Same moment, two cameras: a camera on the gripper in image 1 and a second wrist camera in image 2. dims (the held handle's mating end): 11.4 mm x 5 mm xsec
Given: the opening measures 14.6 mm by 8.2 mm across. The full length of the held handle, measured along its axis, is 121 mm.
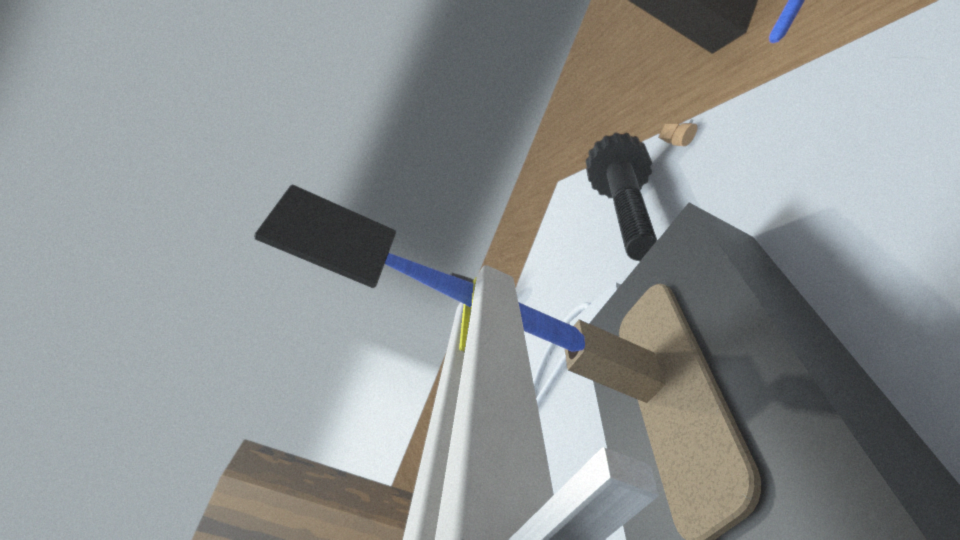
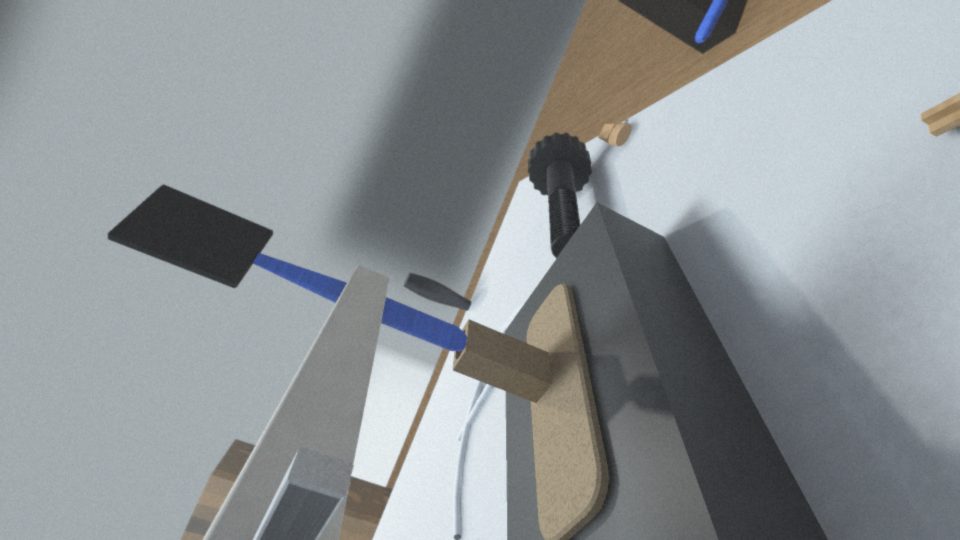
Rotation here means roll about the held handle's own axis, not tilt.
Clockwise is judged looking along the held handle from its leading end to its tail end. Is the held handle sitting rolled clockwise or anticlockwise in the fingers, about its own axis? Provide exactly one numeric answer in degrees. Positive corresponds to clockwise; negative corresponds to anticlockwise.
-7
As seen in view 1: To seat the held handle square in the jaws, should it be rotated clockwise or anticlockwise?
Anticlockwise
